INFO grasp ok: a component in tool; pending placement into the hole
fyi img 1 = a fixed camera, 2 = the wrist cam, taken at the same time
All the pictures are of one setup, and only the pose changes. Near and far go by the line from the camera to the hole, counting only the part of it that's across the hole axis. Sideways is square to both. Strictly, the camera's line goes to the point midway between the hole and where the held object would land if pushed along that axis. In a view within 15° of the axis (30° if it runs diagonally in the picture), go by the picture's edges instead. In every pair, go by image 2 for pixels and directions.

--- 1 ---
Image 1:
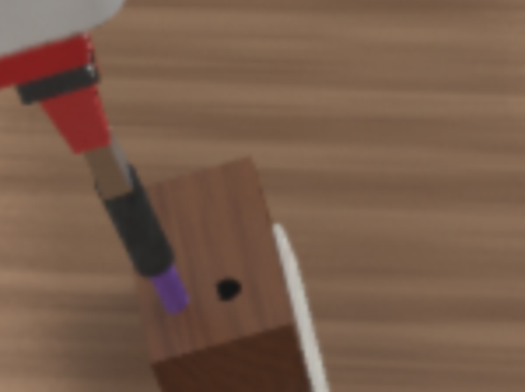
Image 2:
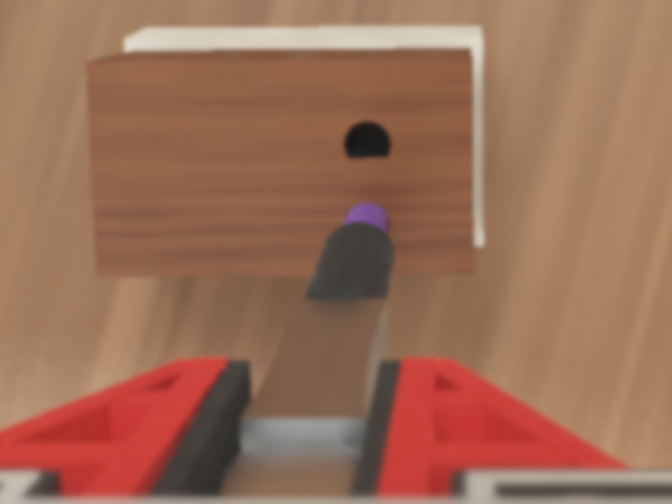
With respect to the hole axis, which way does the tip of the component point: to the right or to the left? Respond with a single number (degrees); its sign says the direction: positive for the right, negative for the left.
0

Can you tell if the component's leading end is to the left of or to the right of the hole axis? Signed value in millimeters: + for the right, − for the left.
-0.1

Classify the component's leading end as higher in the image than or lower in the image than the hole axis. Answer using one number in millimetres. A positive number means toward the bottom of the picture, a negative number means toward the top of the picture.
10.4
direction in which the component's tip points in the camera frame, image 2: [0.00, -0.19, 0.98]
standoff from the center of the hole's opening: 0.3 mm

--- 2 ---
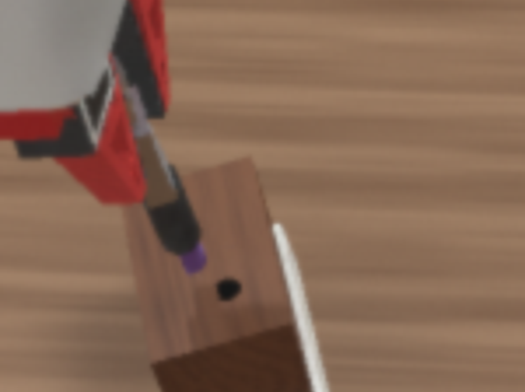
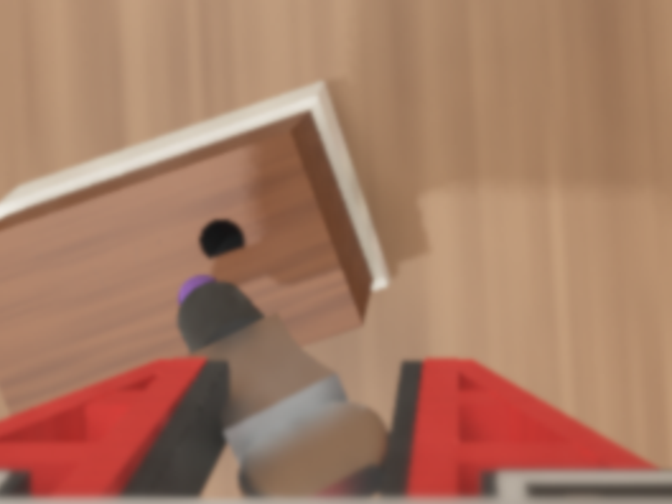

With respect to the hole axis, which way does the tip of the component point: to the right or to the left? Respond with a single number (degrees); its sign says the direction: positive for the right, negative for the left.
-20

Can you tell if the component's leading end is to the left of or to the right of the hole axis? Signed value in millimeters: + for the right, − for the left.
-1.3

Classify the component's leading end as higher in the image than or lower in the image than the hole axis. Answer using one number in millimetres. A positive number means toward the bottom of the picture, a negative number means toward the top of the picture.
5.5
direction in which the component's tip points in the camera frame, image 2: [-0.35, -0.02, 0.94]
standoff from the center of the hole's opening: 7.0 mm

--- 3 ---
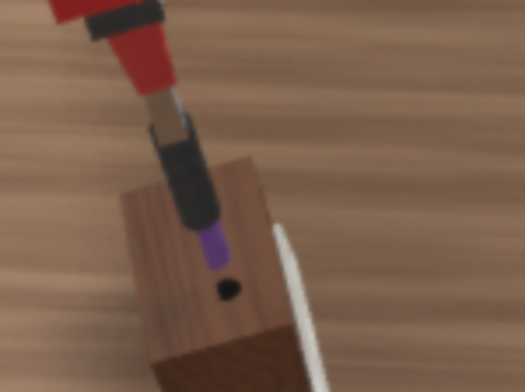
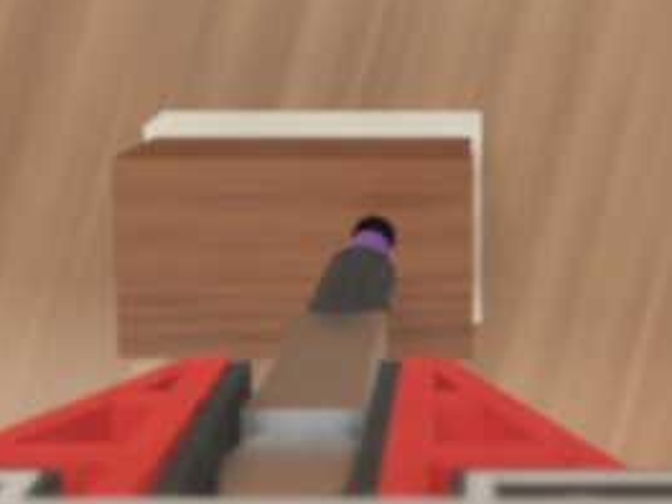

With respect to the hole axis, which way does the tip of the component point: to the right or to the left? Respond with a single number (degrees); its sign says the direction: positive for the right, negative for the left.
0

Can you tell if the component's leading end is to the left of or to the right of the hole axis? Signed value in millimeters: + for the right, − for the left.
0.0

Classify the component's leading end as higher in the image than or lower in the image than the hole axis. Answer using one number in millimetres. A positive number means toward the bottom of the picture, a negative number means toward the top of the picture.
0.0
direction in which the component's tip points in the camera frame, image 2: [0.00, -0.12, 0.99]
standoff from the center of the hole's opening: 8.4 mm

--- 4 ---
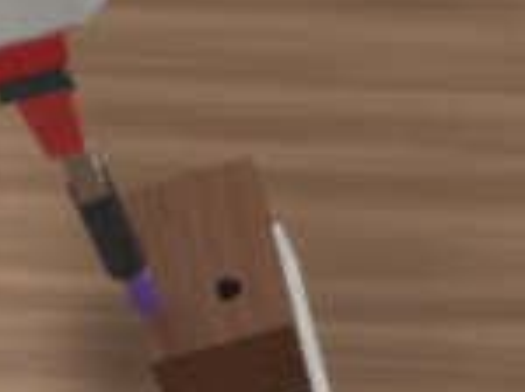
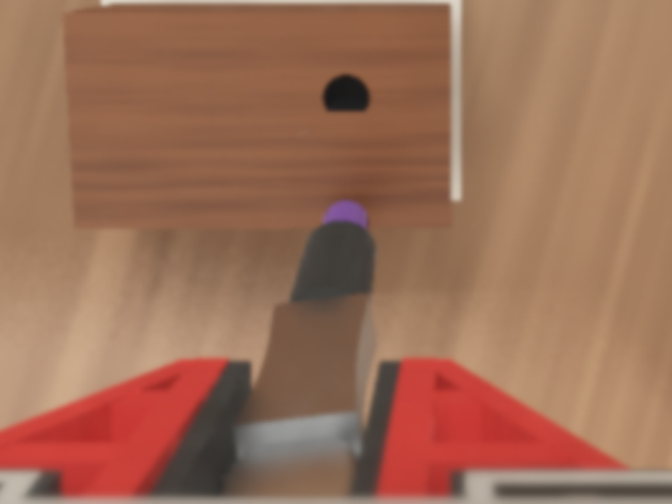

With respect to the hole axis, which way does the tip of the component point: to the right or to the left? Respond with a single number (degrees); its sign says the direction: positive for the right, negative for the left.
-1

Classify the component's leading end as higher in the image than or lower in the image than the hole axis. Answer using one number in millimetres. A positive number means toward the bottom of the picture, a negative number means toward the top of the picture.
16.0
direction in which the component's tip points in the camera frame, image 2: [-0.04, -0.20, 0.98]
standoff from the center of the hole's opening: 1.9 mm

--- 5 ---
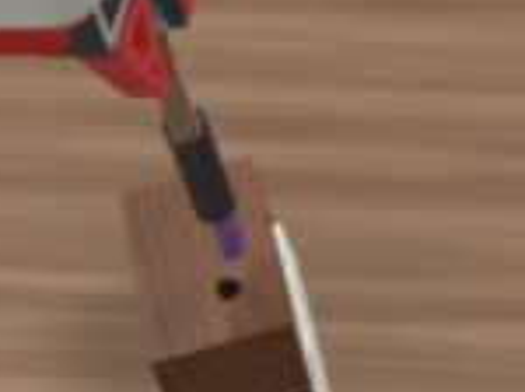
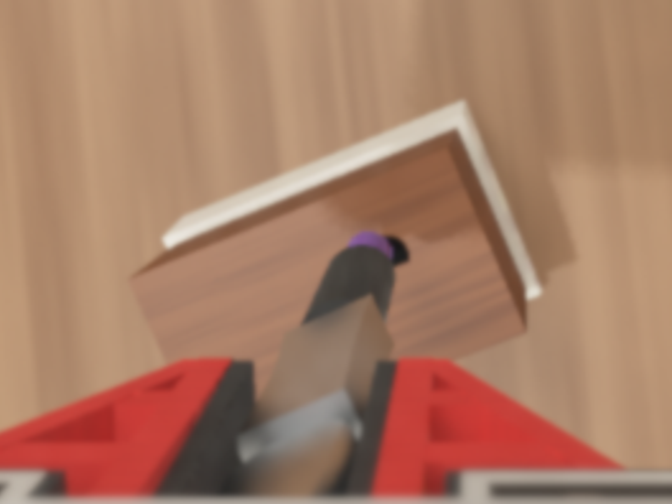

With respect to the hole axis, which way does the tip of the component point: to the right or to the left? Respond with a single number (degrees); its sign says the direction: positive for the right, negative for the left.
-3

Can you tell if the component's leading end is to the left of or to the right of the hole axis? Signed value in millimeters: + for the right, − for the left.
-2.5

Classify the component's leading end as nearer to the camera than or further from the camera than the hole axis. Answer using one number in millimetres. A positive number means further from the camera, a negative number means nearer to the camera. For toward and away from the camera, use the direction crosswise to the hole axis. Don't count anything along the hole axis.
-2.2
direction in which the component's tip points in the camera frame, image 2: [0.00, -0.12, 0.99]
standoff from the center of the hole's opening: 10.0 mm
